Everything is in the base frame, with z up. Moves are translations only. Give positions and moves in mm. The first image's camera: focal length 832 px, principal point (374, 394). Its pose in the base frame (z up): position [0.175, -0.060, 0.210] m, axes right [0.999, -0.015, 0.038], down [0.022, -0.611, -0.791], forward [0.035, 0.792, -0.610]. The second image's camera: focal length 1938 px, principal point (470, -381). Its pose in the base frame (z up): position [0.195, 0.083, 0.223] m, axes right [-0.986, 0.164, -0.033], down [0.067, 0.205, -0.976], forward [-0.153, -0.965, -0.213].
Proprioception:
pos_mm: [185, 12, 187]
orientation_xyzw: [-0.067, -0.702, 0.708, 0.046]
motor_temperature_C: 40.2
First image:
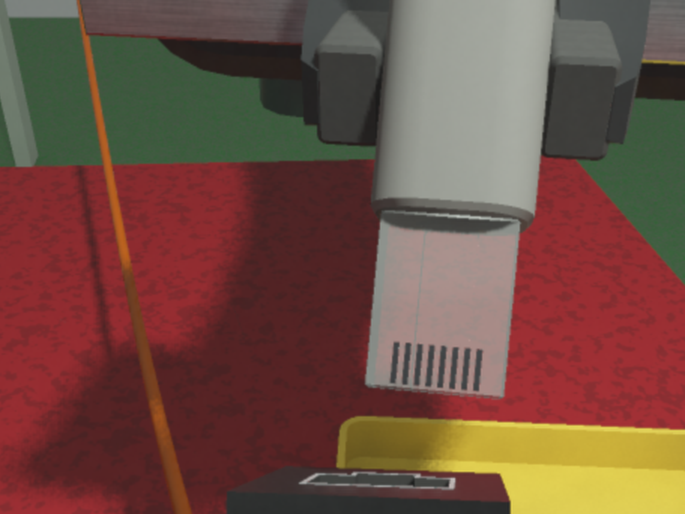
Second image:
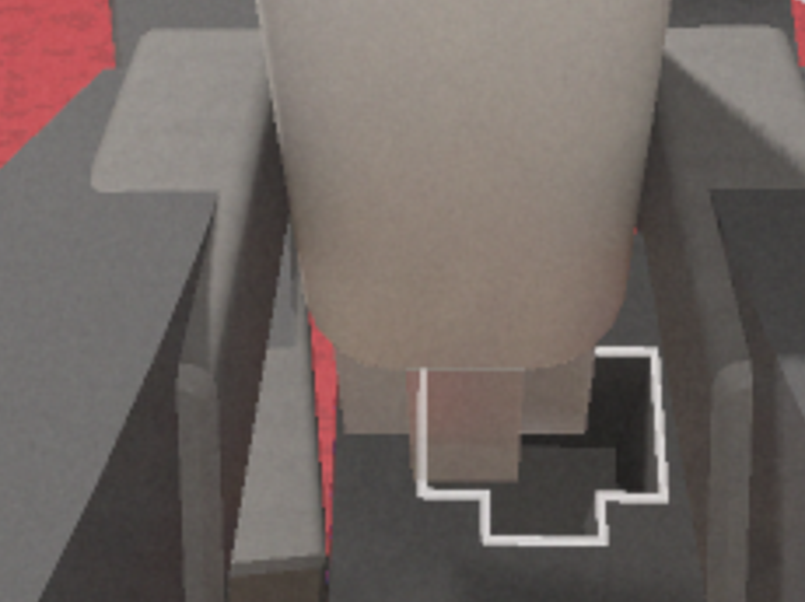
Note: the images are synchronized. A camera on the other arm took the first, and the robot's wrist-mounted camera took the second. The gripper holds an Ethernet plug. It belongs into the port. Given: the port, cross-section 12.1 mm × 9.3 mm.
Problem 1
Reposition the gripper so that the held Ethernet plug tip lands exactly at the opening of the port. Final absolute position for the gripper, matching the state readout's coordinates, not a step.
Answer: [180, 8, 180]

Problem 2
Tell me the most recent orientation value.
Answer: [-0.067, -0.702, 0.708, 0.046]
